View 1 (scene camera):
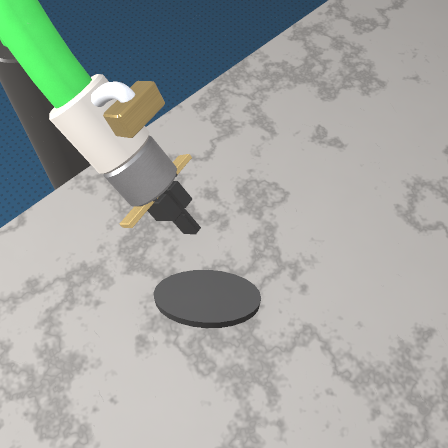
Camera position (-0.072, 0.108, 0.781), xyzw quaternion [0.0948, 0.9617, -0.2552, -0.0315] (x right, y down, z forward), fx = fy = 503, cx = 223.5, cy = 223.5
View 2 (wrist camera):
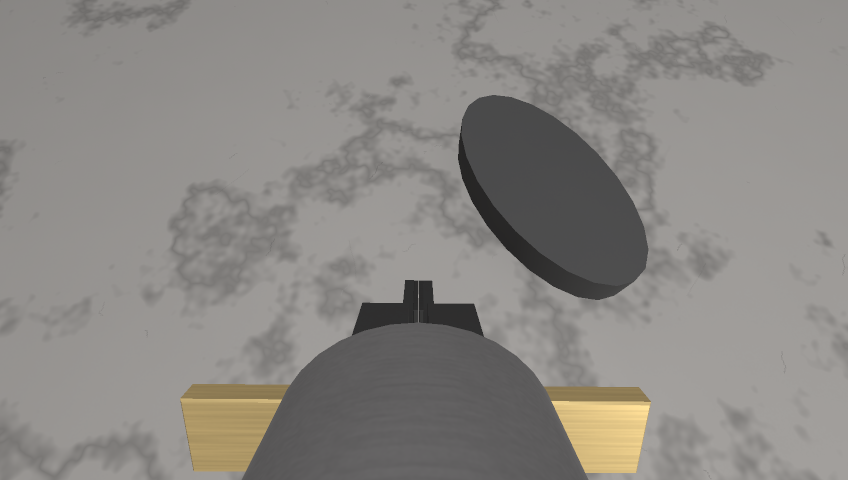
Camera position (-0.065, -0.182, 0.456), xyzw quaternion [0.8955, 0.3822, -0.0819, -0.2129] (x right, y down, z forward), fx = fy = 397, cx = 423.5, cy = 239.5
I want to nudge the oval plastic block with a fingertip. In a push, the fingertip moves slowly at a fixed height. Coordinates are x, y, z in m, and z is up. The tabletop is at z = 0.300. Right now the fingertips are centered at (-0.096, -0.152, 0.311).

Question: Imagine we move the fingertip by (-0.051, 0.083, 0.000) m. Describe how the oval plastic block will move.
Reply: It slides, and turns clockwise by about 15° (seen from above).
